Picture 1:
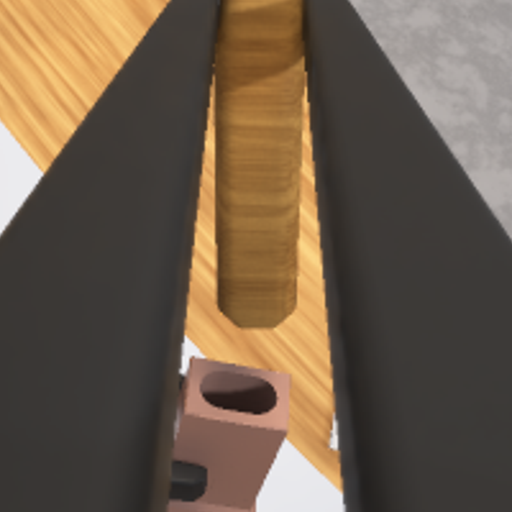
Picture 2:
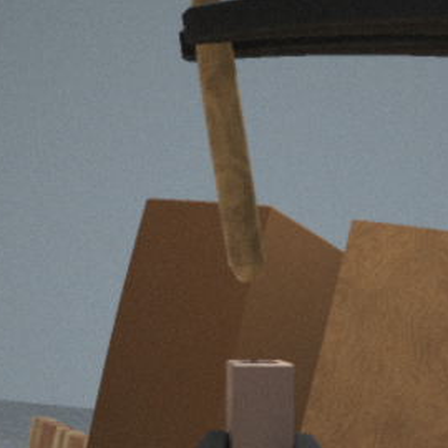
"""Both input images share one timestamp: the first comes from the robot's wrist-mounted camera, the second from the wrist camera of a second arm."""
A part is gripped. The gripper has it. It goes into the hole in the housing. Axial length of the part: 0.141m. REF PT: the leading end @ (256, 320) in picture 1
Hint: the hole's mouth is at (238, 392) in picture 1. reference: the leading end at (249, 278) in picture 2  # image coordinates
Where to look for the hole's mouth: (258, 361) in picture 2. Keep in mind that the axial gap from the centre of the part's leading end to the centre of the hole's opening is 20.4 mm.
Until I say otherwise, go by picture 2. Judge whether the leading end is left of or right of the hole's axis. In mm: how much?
2.5 mm left
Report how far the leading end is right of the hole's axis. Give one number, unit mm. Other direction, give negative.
-2.5
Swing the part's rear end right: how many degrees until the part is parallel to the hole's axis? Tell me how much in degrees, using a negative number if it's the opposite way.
+10
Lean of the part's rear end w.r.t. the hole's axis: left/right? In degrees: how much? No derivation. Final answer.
10° left
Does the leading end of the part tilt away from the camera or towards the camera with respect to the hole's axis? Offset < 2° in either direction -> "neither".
away
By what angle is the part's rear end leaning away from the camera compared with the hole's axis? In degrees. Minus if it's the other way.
-14
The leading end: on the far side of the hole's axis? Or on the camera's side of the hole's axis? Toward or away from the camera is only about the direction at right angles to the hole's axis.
camera's side
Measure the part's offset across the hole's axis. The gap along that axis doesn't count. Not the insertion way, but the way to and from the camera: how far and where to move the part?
1.3 mm farther from the camera
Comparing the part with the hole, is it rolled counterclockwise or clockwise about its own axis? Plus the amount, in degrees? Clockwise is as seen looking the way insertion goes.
2° counterclockwise
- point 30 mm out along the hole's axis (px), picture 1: (272, 300)
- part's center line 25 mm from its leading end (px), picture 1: (257, 208)
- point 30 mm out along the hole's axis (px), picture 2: (259, 240)
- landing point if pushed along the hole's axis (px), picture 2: (248, 362)
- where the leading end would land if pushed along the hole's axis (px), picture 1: (234, 381)
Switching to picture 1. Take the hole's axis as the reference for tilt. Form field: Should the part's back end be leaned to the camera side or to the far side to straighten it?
The back end should be leaned 9° to the camera side.
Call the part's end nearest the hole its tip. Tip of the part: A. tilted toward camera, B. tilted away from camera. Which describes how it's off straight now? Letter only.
A
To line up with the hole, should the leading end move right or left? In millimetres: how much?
1.5 mm right
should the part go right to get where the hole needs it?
yes
